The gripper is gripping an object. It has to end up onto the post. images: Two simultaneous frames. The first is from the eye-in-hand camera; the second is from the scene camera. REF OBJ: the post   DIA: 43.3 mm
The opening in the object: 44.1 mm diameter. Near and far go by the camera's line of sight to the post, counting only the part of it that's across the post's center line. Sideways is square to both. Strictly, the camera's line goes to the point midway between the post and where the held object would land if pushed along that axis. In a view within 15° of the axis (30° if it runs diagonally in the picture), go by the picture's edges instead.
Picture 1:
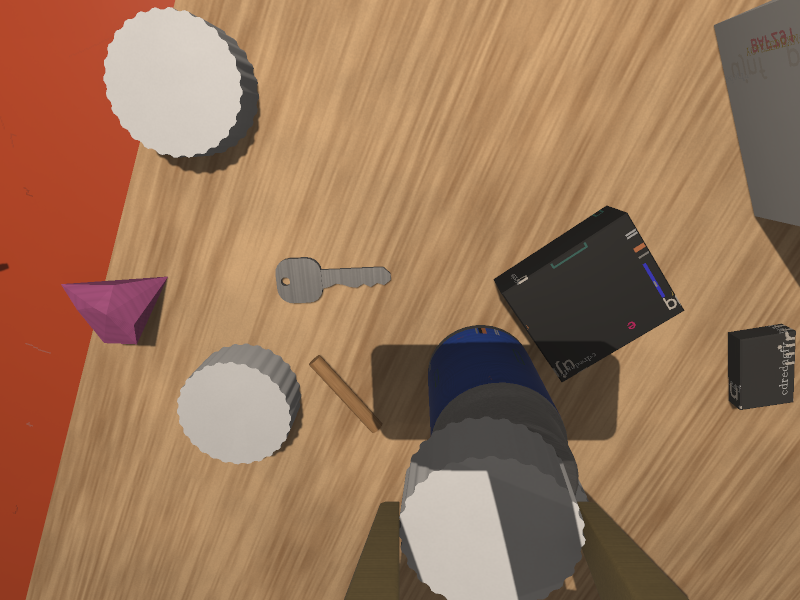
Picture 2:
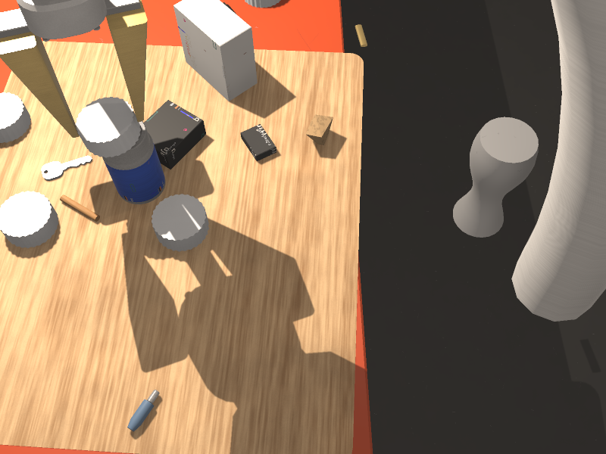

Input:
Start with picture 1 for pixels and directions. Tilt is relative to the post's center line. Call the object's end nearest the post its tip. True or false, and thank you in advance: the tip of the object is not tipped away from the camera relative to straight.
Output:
False
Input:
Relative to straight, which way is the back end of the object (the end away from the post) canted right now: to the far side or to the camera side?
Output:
Camera side
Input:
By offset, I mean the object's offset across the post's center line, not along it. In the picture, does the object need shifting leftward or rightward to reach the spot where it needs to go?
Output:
It needs shifting rightward.
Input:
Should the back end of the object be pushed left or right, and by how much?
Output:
Right, 4°
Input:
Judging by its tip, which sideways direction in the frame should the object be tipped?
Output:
Left
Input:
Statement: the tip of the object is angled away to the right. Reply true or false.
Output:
true
